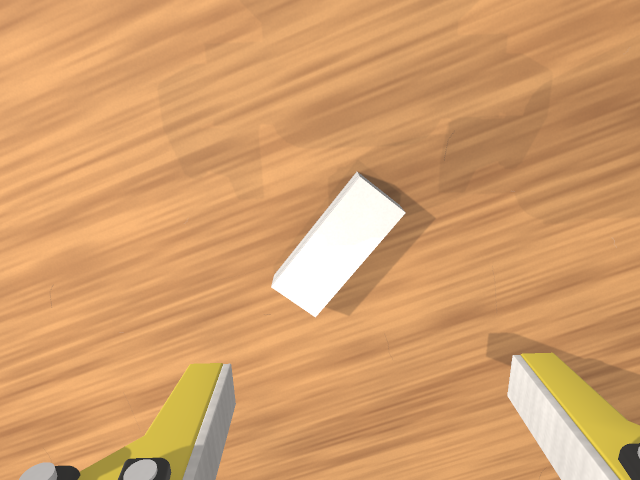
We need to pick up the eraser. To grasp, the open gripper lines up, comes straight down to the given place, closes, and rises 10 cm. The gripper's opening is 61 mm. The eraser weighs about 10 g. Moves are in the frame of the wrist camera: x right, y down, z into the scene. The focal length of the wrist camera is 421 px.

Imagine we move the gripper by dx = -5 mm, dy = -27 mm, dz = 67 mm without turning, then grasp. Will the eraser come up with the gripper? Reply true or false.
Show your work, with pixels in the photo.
Open fingertips: (256, 252) and (416, 247)
Their height above the table: 7 mm
Way in: clear.
The fingers overlap it by 5 mm from their tips.
Width at the pads: 34 mm
Once gripped, the pads press on it about 5° from head-on.
Weight: about 10 g
Center of mass: (335, 245), 2 mm horizontally from the middle of where it's gripped
The pads can hold that.
Answer: true
